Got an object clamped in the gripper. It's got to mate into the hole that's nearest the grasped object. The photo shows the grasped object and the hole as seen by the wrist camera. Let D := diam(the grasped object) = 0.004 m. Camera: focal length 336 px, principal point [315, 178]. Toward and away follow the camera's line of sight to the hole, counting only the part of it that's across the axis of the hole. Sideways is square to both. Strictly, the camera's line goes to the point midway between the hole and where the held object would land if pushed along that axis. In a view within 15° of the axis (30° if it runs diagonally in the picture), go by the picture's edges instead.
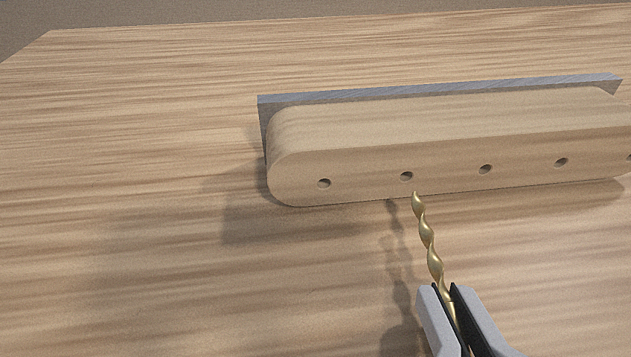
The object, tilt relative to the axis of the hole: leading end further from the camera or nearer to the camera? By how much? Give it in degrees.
0°
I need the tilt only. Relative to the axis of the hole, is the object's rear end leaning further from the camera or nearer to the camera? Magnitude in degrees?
0°
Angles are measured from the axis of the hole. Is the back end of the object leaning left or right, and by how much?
Left, 8°
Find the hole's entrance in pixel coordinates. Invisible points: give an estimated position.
[406, 177]
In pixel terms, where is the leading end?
[415, 195]
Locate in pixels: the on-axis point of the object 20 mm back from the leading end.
[431, 250]
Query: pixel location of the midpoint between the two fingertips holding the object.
[441, 291]
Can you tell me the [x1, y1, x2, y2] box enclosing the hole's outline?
[400, 172, 412, 182]
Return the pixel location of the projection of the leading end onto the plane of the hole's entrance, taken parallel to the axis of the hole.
[406, 177]
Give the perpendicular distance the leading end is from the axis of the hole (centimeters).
0.0
